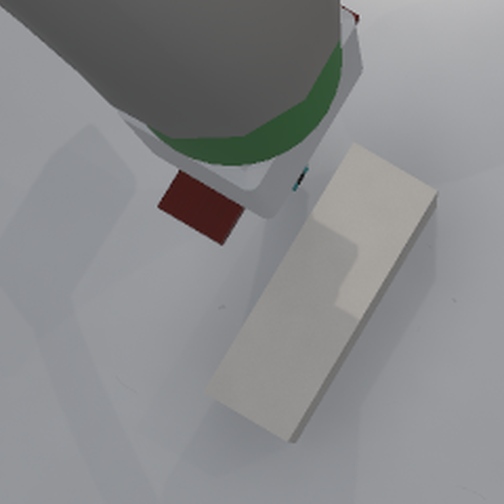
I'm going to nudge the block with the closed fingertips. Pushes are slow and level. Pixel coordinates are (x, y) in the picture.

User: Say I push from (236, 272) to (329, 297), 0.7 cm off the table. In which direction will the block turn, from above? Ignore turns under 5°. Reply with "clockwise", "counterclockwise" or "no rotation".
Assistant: no rotation
